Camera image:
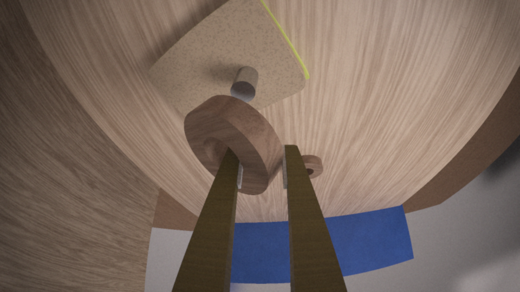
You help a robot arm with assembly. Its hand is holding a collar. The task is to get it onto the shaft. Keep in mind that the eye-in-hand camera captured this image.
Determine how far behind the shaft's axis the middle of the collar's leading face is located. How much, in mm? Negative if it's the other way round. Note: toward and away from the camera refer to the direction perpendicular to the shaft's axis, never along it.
+3

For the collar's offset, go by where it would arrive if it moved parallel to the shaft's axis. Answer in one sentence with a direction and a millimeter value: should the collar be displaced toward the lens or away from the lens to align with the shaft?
It should be displaced 3 mm toward the lens.

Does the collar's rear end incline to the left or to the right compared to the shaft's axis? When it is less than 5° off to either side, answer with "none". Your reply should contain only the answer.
Left

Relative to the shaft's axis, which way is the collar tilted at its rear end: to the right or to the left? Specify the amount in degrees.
Left, 27°
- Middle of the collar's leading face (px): (238, 140)
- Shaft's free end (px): (242, 92)
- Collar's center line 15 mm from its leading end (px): (222, 155)
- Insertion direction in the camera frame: [0.07, -0.72, 0.69]
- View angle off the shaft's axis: 33°
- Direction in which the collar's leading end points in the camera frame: [0.53, -0.60, 0.60]
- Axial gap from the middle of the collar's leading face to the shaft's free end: 47 mm
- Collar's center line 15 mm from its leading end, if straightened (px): (234, 159)
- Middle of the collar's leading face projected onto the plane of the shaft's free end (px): (248, 97)
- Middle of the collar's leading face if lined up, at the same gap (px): (230, 134)
